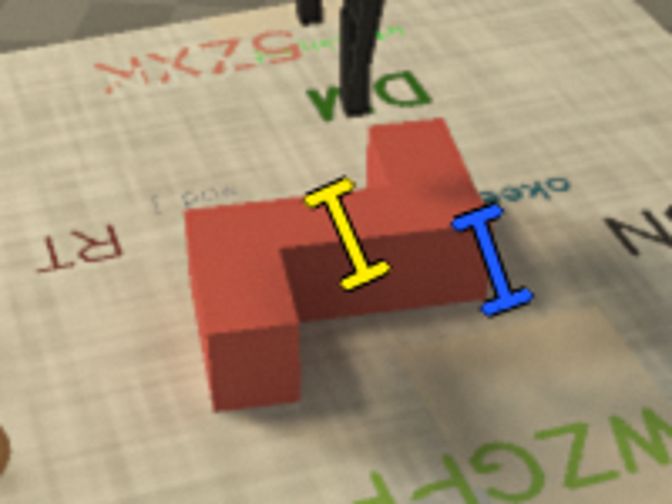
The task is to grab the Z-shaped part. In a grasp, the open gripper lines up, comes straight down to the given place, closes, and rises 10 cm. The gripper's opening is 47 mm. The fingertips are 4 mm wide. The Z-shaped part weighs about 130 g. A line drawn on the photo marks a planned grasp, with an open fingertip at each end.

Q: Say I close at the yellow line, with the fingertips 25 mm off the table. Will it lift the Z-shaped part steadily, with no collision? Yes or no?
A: Yes
